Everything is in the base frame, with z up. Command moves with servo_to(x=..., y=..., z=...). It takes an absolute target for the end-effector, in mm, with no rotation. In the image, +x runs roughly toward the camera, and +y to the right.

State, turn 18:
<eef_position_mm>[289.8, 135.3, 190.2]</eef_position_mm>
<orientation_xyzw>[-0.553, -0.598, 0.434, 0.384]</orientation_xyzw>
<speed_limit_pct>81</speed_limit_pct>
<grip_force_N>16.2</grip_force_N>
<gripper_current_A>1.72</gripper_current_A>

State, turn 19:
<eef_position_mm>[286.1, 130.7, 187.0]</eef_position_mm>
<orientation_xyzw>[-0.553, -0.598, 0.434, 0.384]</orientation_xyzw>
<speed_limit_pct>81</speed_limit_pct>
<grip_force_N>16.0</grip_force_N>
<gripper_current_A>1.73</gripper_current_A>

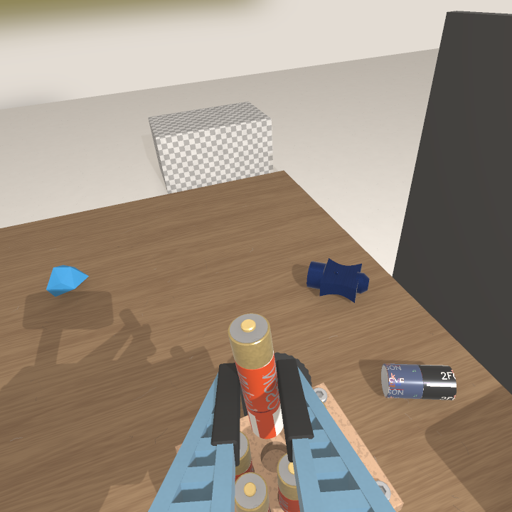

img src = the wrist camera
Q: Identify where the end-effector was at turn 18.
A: [289.8, 135.3, 190.2]
